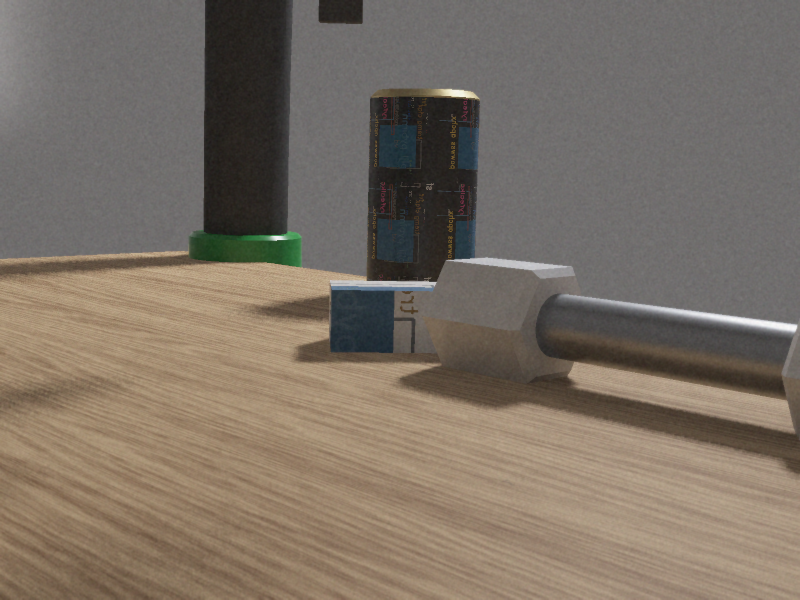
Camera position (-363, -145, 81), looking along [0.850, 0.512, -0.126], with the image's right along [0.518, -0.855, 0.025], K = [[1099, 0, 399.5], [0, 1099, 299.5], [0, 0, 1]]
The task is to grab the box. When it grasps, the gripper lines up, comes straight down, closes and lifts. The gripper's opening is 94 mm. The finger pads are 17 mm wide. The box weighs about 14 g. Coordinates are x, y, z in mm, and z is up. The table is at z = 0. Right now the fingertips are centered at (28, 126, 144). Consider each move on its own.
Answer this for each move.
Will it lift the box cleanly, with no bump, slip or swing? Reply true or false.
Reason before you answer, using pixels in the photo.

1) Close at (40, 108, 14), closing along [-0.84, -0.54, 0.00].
Open fingertips: (377, 300) and (379, 330)
Their height above the table: 14 mm
Way in: clear.
The fingers overlap it by 13 mm from their tips.
Width at the pads: 36 mm
Once gripped, the pads press on it head-on.
Weight: about 14 g
Center of mass: (399, 315), 9 mm horizontally from the middle of where it's gripped
The pads can hold that.
Answer: true

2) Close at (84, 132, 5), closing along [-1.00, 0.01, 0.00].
Open fingertips: (328, 329) and (433, 308)
Their height above the table: 5 mm
Way in: a finger hits the box at (338, 285).
Answer: false

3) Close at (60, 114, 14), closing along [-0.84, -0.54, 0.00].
Open fingertips: (389, 295) and (394, 323)
Their height above the table: 14 mm
Way in: clear.
The fingers overlap it by 13 mm from their tips.
Width at the pads: 36 mm
Once gripped, the pads press on it head-on.
Weight: about 14 g
Center of mass: (399, 315), 3 mm horizontally from the middle of where it's gripped
The pads can hold that.
Answer: true

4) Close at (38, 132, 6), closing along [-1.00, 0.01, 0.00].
Open fingertips: (264, 341) and (387, 316)
Their height above the table: 6 mm
Way in: clear.
The fingers overlap it by 21 mm from their tips.
They meet a corner or a slope.
That's too steep for friction to hold.
Answer: false

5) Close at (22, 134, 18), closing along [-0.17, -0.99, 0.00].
Open fingertips: (236, 293) and (388, 315)
Their height above the table: 18 mm
Way in: clear.
The fingers overlap it by 9 mm from their tips.
They meet a corner or a slope.
That's too steep for friction to hold.
Answer: false

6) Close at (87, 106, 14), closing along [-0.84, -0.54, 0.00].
Open fingertips: (430, 291) and (441, 317)
Their height above the table: 14 mm
Way in: a finger hits the box at (419, 289).
Answer: false
